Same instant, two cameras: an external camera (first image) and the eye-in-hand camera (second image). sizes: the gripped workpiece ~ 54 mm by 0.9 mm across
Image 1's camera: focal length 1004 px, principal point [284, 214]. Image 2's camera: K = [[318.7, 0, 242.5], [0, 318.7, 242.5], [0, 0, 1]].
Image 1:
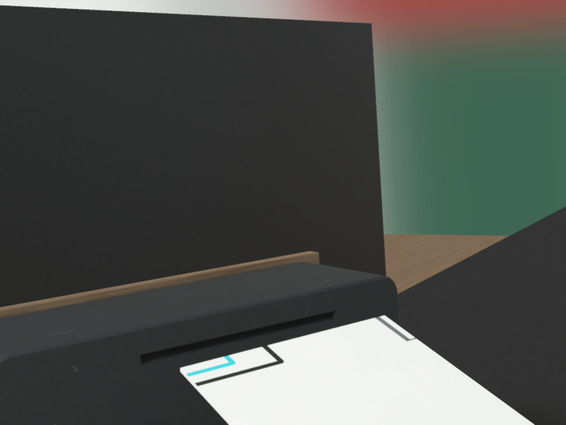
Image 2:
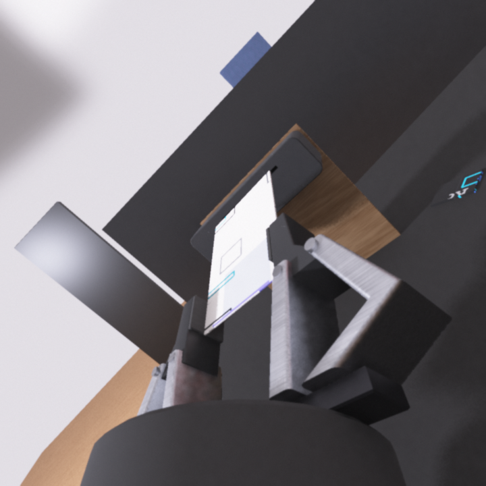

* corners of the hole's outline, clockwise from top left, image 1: [140, 354], [336, 310], [336, 319], [141, 365]
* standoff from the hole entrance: 18.4 mm
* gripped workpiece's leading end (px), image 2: [241, 201]
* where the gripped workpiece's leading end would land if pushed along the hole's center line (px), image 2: [246, 192]
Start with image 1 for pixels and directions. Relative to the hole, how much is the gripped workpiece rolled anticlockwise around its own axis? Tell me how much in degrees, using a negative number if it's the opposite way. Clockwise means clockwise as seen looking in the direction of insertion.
2
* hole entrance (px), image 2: [248, 194]
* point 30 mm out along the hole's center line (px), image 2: [239, 209]
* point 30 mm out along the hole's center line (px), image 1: [318, 358]
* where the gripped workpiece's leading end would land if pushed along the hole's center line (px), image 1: [244, 328]
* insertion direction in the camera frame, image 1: [-0.56, -0.06, 0.82]
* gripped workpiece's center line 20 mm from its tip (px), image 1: [338, 385]
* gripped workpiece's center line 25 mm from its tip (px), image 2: [241, 224]
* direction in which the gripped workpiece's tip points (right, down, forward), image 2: [0.00, -0.63, 0.78]
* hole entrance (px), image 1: [244, 336]
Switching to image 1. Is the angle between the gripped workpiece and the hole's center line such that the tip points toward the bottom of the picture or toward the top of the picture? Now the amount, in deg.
17° up
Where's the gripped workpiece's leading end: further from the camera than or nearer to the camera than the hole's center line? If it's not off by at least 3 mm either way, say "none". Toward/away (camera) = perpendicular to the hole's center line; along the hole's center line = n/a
none
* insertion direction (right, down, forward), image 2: [0.20, -0.43, 0.88]
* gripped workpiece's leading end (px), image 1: [288, 341]
